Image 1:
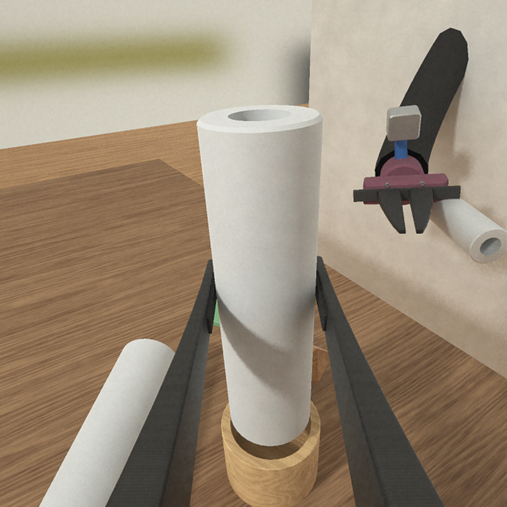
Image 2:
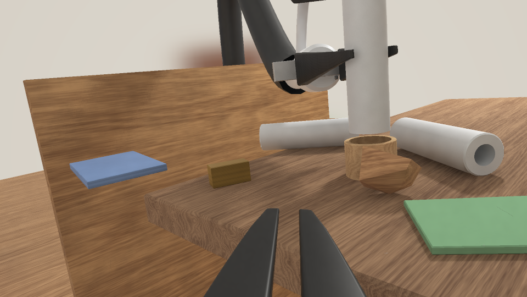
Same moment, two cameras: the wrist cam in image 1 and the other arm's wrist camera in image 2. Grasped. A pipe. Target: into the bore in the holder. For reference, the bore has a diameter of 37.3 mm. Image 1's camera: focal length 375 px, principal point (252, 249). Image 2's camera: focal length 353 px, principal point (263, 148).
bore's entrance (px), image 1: (270, 420)
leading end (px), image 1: (269, 408)
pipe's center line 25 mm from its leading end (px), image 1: (268, 368)
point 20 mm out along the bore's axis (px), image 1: (269, 390)
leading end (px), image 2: (369, 130)
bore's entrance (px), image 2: (369, 139)
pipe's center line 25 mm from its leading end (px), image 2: (368, 102)
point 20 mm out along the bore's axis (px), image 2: (368, 118)
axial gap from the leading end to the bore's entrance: 8.4 mm
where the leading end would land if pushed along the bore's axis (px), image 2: (369, 139)
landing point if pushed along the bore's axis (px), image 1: (270, 420)
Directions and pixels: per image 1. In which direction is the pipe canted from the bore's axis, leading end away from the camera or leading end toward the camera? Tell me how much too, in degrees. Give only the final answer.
0.2° away
